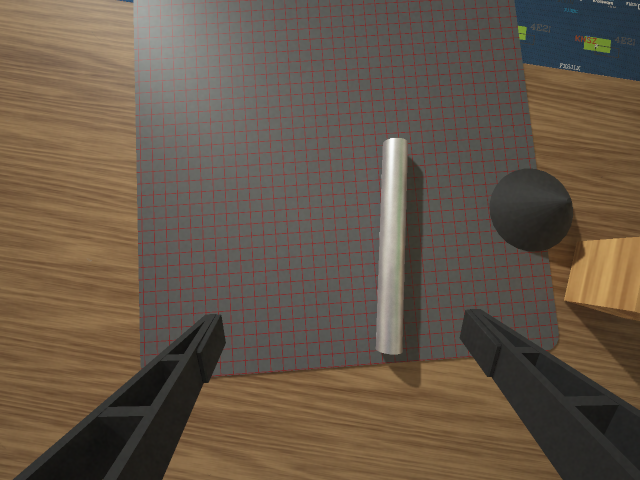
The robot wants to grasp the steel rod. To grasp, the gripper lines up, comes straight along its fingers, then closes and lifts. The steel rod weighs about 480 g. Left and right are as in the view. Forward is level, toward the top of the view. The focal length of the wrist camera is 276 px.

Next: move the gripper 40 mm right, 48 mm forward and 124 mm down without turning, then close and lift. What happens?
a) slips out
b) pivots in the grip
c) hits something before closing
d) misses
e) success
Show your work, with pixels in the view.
Open fingertips: (320, 236) and (431, 235)
Their height above the table: 5 mm
Way in: clear.
The fingers overlap it by 21 mm from their tips.
Width at the pads: 21 mm
Once gripped, the pads press on it head-on.
Weight: about 480 g
Center of mass: (392, 243)
The pads can hold that.
Answer: e
